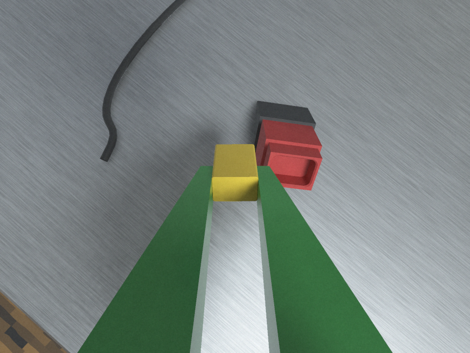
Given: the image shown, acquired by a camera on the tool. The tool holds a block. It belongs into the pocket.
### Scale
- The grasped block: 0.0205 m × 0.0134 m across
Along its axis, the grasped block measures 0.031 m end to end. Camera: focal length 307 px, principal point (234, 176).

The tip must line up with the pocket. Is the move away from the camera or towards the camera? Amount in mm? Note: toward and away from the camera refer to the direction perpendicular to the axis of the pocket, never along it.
away, 20.3 mm
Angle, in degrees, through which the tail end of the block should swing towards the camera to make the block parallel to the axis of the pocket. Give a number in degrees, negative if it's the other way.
-1
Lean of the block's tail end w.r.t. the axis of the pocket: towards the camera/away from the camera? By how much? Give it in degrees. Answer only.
towards, 1°
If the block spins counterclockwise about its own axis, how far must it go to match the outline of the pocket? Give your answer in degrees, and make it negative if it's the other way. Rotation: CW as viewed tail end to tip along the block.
-8
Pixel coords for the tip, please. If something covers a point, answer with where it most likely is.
(234, 155)
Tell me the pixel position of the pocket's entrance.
(291, 172)
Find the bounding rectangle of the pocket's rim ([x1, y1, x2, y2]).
[267, 155, 317, 187]
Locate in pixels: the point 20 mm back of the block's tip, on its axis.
(234, 175)
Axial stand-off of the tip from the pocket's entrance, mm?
6.0 mm
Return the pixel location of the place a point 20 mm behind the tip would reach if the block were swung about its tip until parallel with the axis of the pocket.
(234, 176)
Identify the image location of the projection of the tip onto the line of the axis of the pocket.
(293, 177)
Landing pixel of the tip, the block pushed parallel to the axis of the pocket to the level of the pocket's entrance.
(234, 149)
